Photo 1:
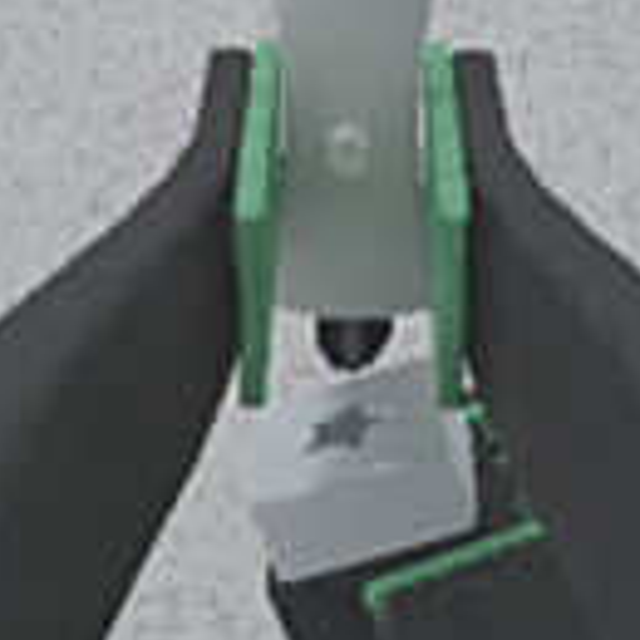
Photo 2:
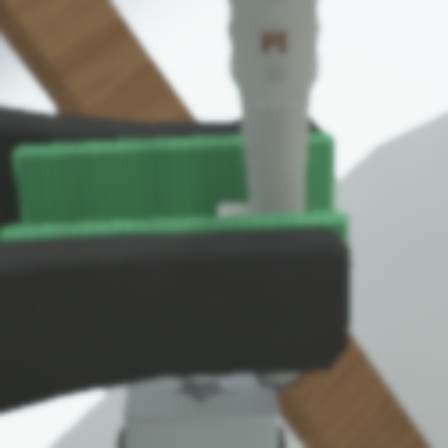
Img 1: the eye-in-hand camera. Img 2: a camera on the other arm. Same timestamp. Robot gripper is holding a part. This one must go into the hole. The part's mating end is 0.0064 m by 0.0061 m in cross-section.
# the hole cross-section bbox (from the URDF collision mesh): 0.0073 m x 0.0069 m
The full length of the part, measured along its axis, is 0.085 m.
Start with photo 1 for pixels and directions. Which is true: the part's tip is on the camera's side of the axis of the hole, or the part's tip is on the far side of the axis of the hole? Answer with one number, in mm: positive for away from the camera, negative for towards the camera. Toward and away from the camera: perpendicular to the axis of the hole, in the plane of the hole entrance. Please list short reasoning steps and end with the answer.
Photo 1: tip at x=350, y=365, hole at x=344, y=426
Photo 2: tip at x=279, y=382, hole at x=200, y=386
Let g be the gap along the axis, d the offset away from photo 1's camera, and s the offset to the right in photo 1
s ≈ 2.4 mm
In photo 1 it looks 4.4 mm out along the axis: 0.88 g + 0.47 d = 4.4
In photo 2 it looks 8.2 mm across the axis (right is positive): 0.98 d + 0.19 s = 8.2
Solving: g = 0.8 mm, d = 7.9 mm
Answer: 7.9
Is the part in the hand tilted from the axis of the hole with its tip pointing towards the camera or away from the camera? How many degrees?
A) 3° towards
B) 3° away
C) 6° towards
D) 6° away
D
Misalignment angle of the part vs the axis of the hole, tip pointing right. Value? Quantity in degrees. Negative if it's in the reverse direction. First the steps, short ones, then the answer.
Tip at x=350, y=365
20 mm back along its center line: x=351, y=142
If it were straight, that would be at x=264, y=152
The difference has a component of 83.6 px right
At about 12.86 px/mm, that's 83.6 / 12.86 = 6.5 mm
Its back end leans asin(6.5 / 20) = 19° that way, so its tip points left
Answer: -19
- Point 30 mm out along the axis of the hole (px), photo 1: x=203, y=86
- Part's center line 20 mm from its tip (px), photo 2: x=276, y=229
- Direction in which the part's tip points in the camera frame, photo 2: [0.02, 0.74, 0.67]
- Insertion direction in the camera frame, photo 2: [0.00, 0.93, 0.37]
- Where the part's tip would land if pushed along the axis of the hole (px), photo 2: x=279, y=388
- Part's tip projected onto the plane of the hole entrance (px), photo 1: x=354, y=373
